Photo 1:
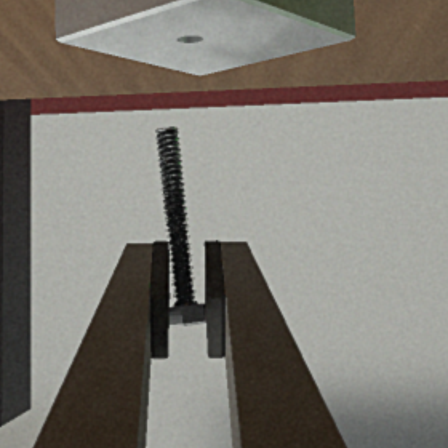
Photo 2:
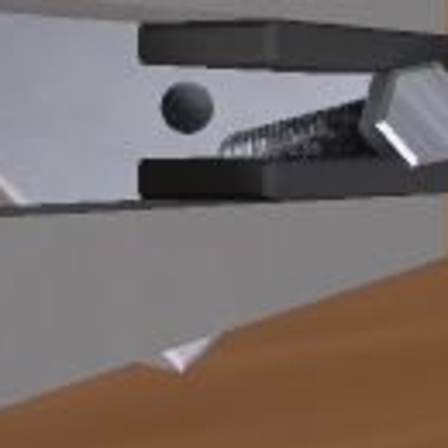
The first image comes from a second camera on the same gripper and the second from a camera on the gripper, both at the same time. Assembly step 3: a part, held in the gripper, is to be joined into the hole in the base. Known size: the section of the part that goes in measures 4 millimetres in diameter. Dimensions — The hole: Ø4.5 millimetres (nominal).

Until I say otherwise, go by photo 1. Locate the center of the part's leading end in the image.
(166,128)
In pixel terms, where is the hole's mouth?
(190,39)
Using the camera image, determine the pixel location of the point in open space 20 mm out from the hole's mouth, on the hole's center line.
(194,157)
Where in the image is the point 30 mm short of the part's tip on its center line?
(186,316)
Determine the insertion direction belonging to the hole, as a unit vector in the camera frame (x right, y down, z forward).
[-0.03, -0.98, 0.18]
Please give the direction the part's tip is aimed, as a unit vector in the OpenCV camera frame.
[-0.11, -0.98, 0.18]
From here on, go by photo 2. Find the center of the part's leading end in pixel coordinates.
(242,156)
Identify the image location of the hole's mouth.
(187,107)
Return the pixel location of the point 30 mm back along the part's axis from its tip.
(420,114)
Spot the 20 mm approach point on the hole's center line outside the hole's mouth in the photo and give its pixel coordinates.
(283,99)
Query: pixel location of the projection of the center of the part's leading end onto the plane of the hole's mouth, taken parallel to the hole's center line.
(172,158)
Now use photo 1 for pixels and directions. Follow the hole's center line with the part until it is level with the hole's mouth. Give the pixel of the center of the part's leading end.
(164,38)
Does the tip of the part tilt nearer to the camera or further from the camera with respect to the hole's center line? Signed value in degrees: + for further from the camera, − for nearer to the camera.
0.3
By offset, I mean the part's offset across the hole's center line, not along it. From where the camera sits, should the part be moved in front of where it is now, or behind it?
behind
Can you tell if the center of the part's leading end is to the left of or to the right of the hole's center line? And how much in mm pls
Left, 4.3 mm
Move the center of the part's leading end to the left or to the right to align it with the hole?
Right
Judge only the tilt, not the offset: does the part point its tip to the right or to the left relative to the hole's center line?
Left
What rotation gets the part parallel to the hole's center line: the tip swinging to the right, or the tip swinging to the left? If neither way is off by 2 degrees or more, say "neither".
Right
